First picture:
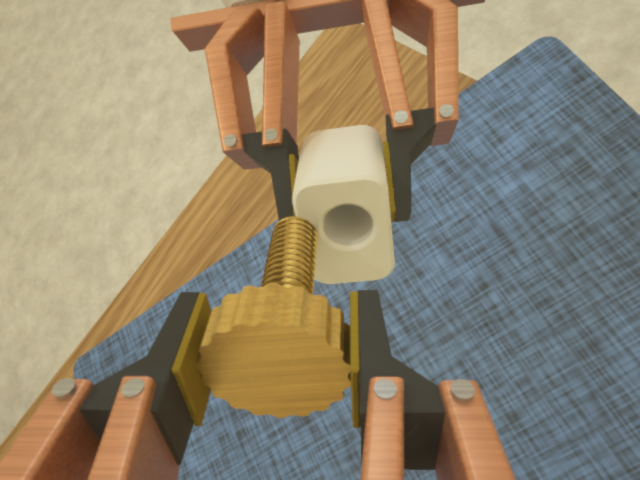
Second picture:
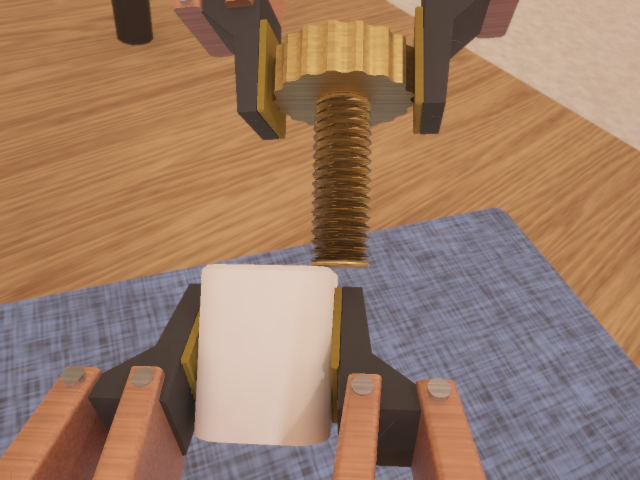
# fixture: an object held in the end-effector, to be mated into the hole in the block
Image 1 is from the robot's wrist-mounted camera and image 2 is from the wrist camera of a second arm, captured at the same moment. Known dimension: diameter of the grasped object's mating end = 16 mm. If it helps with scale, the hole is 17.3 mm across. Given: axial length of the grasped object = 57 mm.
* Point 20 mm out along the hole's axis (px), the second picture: x=273, y=193
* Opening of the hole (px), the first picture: x=348, y=228
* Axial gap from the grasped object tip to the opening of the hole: 0.7 mm
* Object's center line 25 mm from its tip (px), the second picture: x=341, y=173
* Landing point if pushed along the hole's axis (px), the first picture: x=295, y=232

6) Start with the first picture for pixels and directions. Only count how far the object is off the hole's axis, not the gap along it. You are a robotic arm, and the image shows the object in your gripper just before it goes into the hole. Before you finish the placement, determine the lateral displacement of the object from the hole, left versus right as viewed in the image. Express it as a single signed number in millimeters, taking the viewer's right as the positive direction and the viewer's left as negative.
-17.7 mm

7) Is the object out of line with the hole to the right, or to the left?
left

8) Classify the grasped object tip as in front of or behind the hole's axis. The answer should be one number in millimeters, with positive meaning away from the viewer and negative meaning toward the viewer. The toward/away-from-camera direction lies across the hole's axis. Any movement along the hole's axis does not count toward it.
+3.7

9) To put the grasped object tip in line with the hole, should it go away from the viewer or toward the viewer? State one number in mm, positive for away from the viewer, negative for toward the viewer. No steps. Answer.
-3.7
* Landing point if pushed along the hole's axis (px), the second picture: x=339, y=269
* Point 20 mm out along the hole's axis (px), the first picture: x=348, y=266
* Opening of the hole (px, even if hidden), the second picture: x=271, y=268
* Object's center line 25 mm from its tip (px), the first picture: x=287, y=284
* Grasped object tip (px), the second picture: x=339, y=266
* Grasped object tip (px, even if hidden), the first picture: x=295, y=234

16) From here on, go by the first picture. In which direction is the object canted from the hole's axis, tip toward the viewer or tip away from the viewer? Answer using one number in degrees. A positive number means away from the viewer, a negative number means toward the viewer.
-1
